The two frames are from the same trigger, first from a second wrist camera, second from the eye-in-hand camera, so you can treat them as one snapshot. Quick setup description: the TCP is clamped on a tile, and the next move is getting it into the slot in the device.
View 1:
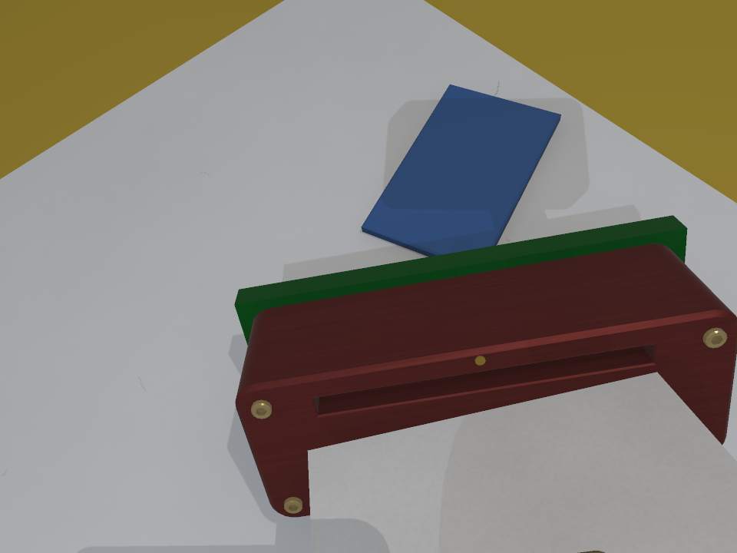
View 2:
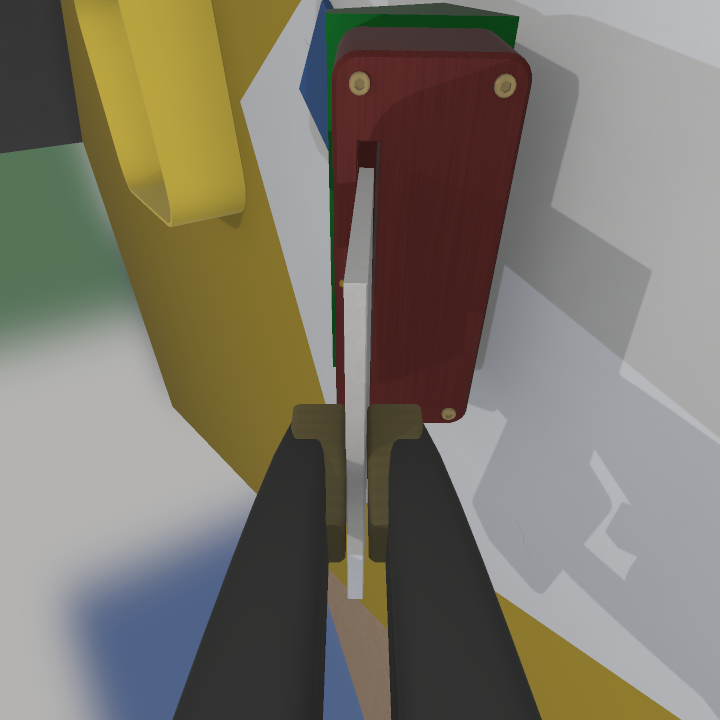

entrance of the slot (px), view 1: [482, 381]
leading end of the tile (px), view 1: [483, 416]
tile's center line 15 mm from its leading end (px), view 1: [507, 474]
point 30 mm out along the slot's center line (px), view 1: [517, 500]
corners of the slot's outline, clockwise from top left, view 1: [313, 399], [655, 345], [654, 363], [318, 416]
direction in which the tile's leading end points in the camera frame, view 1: [-0.10, -0.44, 0.89]
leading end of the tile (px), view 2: [365, 312]
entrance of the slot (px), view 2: [365, 283]
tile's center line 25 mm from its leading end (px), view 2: [361, 375]
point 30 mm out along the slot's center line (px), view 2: [365, 361]
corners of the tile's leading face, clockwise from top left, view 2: [359, 167], [374, 167], [369, 419], [358, 419]
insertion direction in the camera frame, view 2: [0.01, -0.63, 0.78]
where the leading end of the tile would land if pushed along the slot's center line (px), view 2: [364, 289]
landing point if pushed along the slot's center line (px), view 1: [473, 382]

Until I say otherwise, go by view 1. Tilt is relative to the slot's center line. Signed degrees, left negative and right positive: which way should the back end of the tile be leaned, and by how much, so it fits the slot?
-5°

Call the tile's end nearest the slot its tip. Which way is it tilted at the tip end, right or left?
left

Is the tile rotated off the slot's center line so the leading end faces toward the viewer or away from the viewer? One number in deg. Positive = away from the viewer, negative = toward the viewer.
1

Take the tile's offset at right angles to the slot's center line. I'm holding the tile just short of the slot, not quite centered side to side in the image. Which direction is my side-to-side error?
Leftward.

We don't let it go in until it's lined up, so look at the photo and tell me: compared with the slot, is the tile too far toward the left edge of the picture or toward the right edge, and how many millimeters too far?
Toward the left edge, 1.7 mm

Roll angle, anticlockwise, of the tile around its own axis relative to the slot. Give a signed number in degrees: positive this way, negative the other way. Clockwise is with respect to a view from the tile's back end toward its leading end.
1
